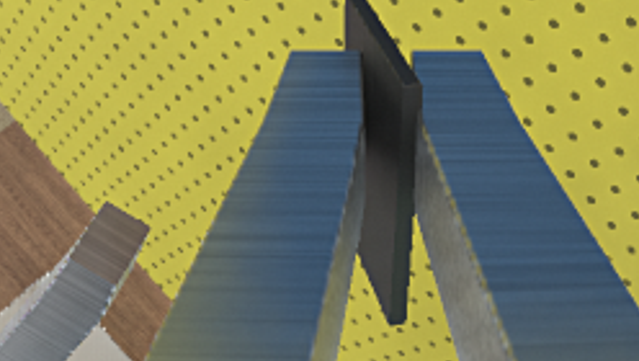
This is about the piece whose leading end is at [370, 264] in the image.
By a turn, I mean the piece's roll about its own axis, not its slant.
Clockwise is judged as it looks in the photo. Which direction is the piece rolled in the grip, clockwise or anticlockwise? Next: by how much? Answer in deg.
14° anticlockwise
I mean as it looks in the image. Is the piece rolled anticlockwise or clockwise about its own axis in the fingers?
anticlockwise
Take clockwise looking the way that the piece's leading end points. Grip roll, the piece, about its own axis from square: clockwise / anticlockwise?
anticlockwise
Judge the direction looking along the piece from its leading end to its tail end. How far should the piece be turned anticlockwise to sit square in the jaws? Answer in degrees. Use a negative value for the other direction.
14
